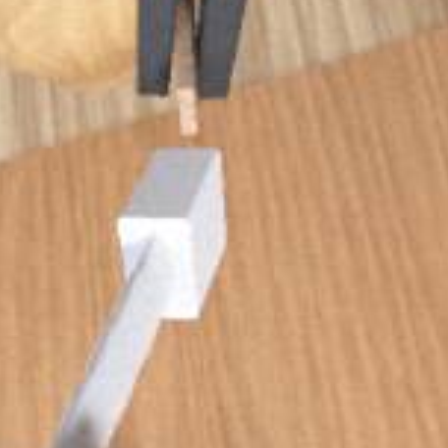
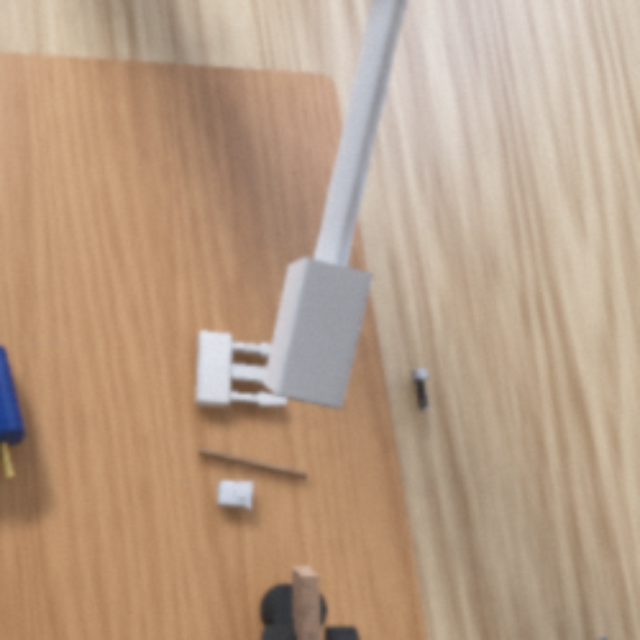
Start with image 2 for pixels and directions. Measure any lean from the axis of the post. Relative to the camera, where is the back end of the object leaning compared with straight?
Toward the camera
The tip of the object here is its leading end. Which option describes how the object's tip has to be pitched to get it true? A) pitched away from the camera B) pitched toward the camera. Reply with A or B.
B
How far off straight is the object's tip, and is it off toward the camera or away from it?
8.2°, away from the camera
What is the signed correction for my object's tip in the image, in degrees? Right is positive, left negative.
14.9°
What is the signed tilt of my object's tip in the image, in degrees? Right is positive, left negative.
-14.9°
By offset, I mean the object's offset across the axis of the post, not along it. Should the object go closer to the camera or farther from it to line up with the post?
Farther
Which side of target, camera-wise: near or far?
Near.
